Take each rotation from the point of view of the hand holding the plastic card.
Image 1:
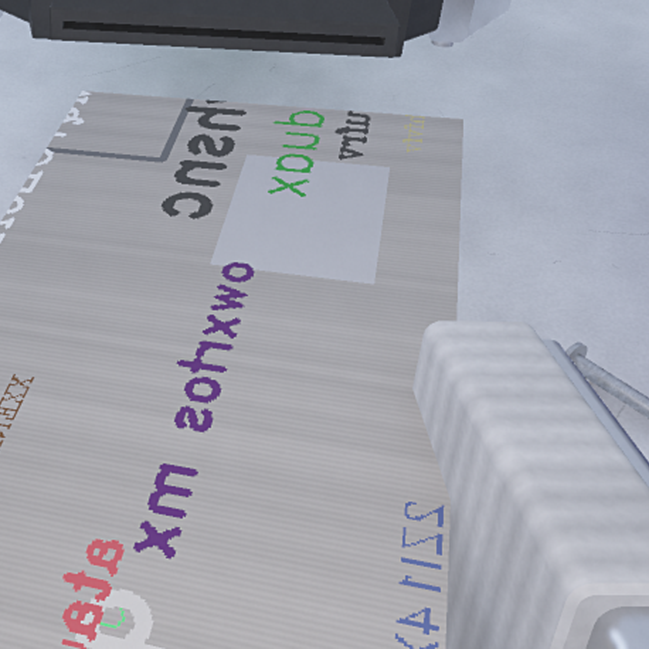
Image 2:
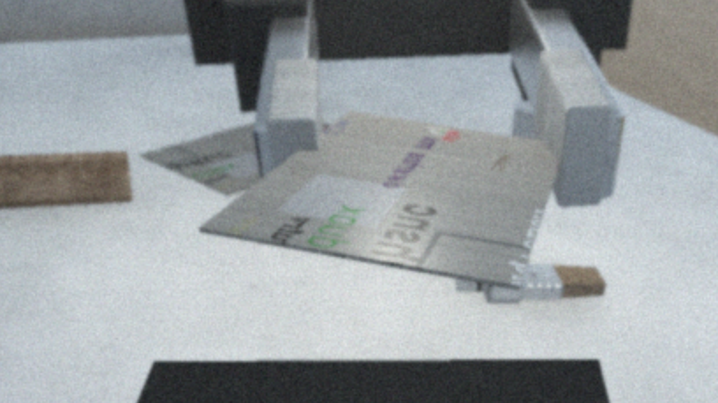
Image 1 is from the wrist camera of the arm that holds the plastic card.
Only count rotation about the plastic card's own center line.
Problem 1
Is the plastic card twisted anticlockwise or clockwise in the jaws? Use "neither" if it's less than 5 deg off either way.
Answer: Anticlockwise
